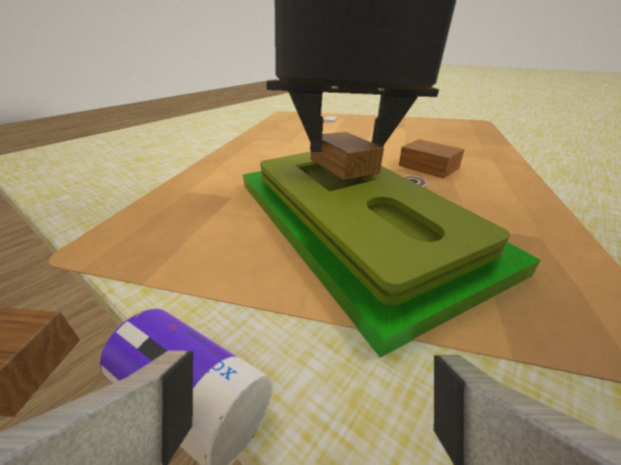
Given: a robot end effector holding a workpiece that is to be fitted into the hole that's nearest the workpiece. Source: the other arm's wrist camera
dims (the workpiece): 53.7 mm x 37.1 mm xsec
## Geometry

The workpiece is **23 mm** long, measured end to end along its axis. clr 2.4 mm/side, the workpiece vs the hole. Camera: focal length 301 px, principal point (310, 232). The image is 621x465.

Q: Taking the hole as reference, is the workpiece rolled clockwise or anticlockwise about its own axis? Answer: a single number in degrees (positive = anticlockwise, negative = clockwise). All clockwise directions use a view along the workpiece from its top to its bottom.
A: 2

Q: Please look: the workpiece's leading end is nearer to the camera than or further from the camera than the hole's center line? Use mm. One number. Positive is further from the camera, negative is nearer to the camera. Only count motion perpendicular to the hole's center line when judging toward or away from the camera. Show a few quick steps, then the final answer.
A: Bottom at (343, 166), hole at (333, 171)
Gap along the axis ≈ 1.4 mm
Pushed straight in, it lands at (343, 168)
Its miss has a component of 3.8 px further from the camera
Scale that way ≈ 0.44 px/mm
Offset = 3.8 / 0.44 = 8.6 mm
Answer: 8.6

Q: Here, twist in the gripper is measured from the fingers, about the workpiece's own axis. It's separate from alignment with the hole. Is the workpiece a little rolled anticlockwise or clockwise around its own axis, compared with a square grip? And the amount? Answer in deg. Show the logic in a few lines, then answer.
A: Across its bottom, its midline runs from (326, 169) to (359, 164)
Square in the fingers, that would run from (323, 166) to (363, 167)
So it's rolled about 25° anticlockwise
Answer: Anticlockwise, 25 deg

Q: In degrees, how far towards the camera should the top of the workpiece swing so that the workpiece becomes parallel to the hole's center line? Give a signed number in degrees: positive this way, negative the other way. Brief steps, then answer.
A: If it were straight, the workpiece would be seen about 68° from end-on
It's seen about 71° from end-on
Its top leans 71 - 68 = 3° further from the camera, so its bottom points nearer to the camera
Answer: 3

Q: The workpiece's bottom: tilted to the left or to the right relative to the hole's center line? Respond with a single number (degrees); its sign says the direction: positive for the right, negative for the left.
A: -3

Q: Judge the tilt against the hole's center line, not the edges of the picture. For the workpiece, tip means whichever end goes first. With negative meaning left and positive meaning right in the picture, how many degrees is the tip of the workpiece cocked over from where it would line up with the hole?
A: -3°

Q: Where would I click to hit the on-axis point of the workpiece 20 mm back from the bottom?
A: (345, 144)

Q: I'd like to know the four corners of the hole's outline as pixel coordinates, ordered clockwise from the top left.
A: (297, 165), (336, 157), (374, 179), (330, 190)

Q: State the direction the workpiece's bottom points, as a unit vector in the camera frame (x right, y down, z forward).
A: [-0.05, 0.85, 0.53]

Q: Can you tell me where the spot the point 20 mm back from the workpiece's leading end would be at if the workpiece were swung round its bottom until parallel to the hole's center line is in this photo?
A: (344, 144)
